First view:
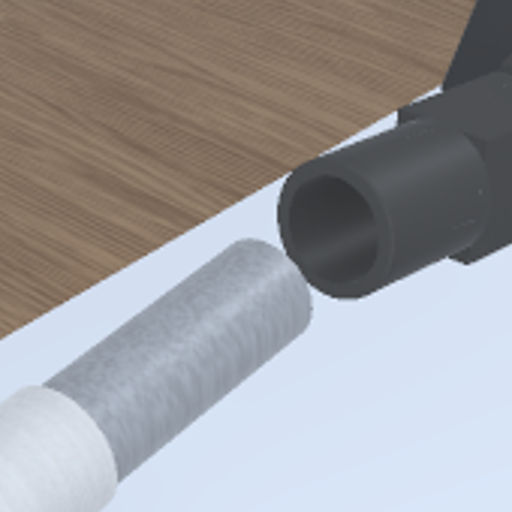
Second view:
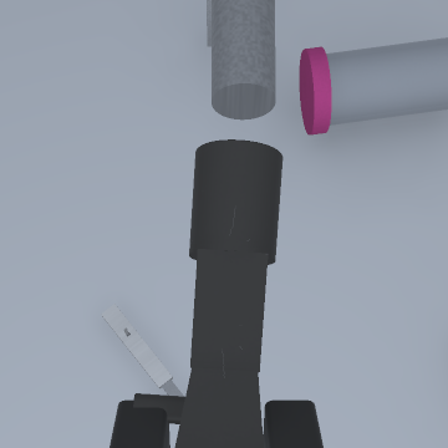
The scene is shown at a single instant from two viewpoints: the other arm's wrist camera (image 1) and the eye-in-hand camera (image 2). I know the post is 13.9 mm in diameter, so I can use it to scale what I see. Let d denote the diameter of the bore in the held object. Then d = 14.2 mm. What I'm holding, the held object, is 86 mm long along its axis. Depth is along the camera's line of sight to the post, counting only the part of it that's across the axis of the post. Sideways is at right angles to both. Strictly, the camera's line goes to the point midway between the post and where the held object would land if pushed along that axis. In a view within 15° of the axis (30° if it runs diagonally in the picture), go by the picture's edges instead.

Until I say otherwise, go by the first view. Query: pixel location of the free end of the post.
[265, 289]
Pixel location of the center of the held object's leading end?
[332, 230]
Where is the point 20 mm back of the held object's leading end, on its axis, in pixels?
[425, 190]
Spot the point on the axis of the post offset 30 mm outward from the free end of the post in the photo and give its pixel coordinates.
[400, 185]
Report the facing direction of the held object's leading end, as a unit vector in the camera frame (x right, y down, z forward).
[-0.66, 0.30, -0.68]
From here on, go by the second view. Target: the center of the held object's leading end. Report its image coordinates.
[239, 154]
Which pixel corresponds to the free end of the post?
[243, 102]
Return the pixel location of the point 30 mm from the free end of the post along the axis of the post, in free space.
[244, 237]
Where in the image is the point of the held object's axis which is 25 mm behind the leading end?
[231, 274]
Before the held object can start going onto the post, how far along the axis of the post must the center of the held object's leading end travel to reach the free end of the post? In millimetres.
12.8 mm
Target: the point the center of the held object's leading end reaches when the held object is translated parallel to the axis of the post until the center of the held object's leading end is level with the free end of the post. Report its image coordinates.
[239, 96]
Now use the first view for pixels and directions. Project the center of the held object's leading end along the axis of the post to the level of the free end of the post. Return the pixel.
[272, 276]
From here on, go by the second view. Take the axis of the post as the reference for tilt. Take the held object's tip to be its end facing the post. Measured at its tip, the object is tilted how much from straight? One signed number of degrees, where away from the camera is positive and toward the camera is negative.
-10°
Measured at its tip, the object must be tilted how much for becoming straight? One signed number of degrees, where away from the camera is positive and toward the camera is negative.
+10°
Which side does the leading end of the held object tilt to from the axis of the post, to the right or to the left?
Right
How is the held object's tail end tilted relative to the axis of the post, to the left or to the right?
Left
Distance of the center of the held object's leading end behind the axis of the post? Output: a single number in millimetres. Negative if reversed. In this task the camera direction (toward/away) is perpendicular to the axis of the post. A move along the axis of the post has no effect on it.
-2.3
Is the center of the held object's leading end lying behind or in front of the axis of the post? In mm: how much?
In front, 2.3 mm
